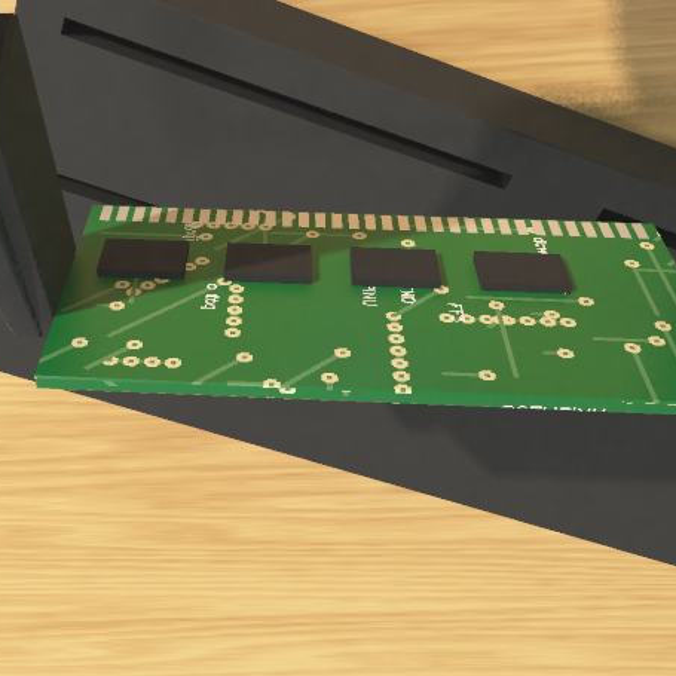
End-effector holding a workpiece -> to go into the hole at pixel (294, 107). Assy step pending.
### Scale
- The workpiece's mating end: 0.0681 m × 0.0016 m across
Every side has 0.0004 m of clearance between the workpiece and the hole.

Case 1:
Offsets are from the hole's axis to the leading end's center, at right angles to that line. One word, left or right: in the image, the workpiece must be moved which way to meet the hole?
left
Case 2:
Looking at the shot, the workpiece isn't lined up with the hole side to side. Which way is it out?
Right
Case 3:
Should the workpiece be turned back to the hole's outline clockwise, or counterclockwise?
clockwise
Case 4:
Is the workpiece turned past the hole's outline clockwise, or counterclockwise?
counterclockwise
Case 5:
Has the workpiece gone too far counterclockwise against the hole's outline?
Yes
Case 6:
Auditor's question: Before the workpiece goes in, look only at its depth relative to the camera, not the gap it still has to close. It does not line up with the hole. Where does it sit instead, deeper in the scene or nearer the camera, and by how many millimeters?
Deeper in the scene, 2.9 mm
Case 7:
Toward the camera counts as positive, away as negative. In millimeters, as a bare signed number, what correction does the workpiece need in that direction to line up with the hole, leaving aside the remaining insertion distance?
2.9
